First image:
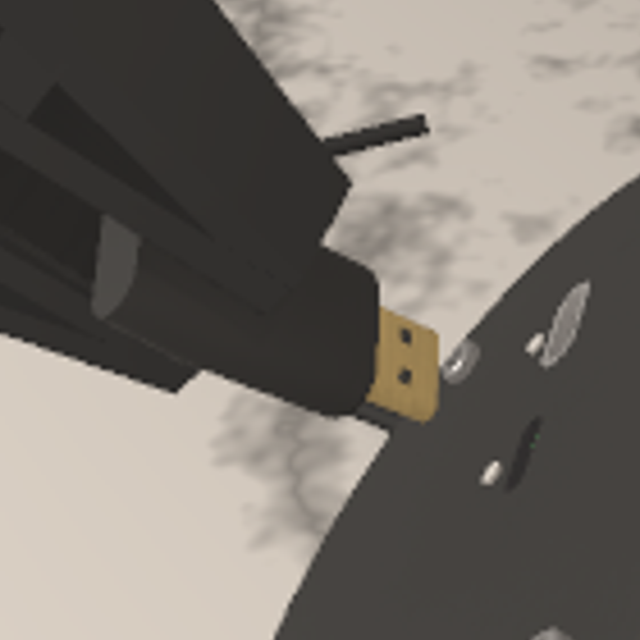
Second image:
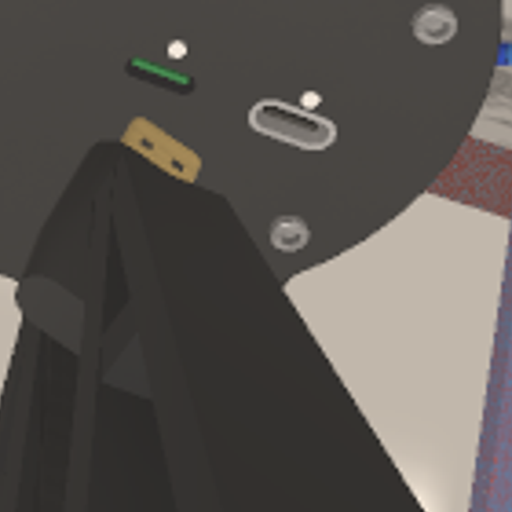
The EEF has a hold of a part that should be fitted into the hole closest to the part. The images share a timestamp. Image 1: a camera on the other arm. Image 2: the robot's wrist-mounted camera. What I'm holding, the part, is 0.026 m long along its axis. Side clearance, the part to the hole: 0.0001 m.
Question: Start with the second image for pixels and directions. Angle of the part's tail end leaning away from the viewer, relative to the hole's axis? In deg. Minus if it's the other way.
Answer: -5
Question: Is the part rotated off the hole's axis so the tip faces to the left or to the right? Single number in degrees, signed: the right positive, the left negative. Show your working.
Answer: Tip at (165, 143)
20 mm back along its center line: (98, 278)
If it were straight, that would be at (176, 301)
The difference has a component of 76.7 px to the left
At about 11.58 px/mm, that's 76.7 / 11.58 = 6.6 mm
Its tail end leans asin(6.6 / 20) = 19° that way, so its tip points to the right
So: 19
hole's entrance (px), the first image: (523, 453)
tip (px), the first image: (430, 377)
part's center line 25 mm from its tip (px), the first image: (126, 246)
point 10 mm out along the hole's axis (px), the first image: (424, 384)
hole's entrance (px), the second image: (160, 76)
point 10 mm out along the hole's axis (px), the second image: (164, 136)
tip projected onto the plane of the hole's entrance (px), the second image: (161, 82)
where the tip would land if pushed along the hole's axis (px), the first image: (529, 446)
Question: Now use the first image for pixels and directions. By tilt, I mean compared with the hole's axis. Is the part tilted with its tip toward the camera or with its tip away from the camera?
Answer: It's tilted 17° with its tip away from the camera.
